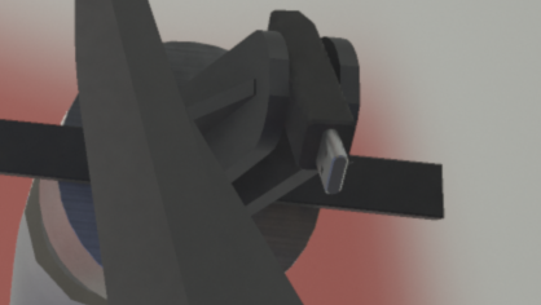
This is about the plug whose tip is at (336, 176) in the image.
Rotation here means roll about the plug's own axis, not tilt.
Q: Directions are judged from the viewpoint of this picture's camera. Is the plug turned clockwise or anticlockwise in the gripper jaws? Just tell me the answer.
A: anticlockwise
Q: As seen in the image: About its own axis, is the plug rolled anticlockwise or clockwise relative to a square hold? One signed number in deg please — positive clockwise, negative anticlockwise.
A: -5
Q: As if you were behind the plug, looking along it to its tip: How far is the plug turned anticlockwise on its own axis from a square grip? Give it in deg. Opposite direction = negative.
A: -5
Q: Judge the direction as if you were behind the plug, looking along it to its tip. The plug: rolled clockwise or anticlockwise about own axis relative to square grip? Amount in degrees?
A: 5° clockwise
